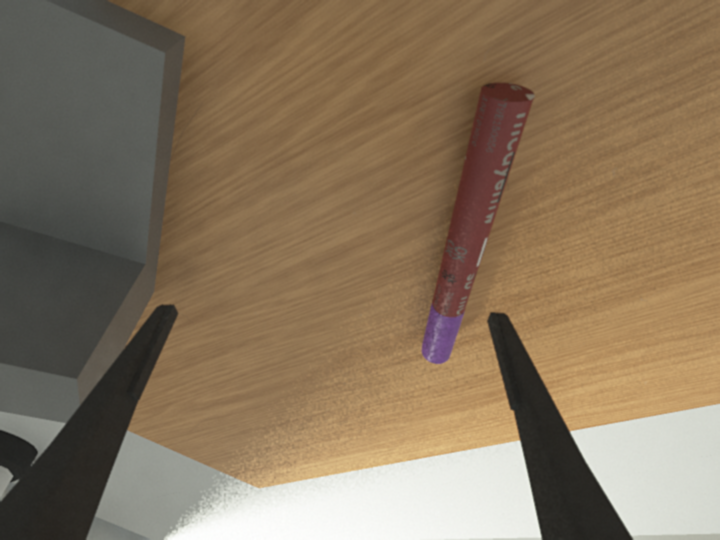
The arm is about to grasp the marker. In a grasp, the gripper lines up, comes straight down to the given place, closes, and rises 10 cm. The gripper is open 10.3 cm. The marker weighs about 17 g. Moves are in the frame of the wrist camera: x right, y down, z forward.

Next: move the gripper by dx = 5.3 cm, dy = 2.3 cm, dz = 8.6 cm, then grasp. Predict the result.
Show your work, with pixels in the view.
Open fingertips: [345, 335] and [532, 339]
Their height above the table: 0.4 cm
Way in: clear.
The fingers overlap it by 1.2 cm from their tips.
Width at the pads: 1.5 cm
Once gripped, the pads press on it head-on.
Weight: about 17 g
Center of mass: [461, 259], 6.2 cm horizontally from the middle of where it's gripped
The pads can hold that.
Answer: It's held firmly, and lifts cleanly.

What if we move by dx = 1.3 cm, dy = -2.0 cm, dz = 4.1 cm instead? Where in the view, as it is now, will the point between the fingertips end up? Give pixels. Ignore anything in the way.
[369, 256]

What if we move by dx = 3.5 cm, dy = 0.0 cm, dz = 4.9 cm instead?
[415, 300]

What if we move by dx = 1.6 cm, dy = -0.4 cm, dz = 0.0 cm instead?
[379, 298]

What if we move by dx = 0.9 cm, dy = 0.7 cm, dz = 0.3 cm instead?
[359, 330]

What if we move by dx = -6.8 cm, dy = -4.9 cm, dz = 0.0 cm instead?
[127, 163]

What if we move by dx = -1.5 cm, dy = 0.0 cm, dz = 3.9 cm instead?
[304, 302]

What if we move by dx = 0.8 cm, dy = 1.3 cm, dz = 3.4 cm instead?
[358, 333]
